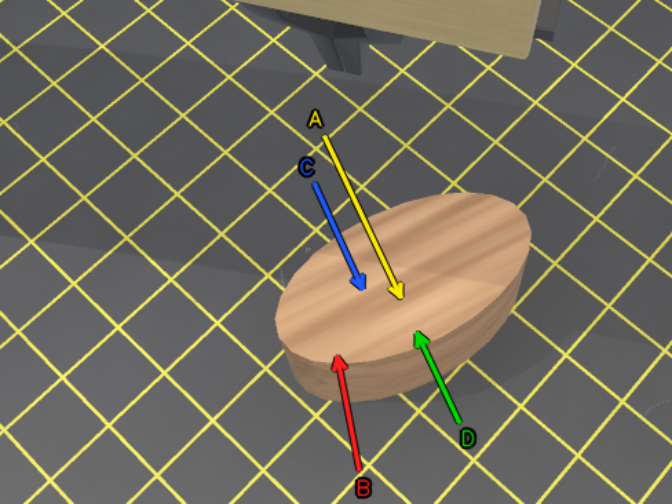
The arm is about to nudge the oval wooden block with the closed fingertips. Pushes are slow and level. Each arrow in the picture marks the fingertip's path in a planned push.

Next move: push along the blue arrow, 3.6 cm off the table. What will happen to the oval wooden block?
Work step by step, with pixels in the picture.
The push goes from [314, 184] to [362, 287].
In the picture, it goes mostly down.
The center of mass is at [406, 299]. Projected to the push's height, it's at [406, 280].
The push's line passes left of the center of mass.
Pushing down, left of the center of mass, turns it counterclockwise.
Answer: It slides, and turns counterclockwise by about 35° (seen from above).
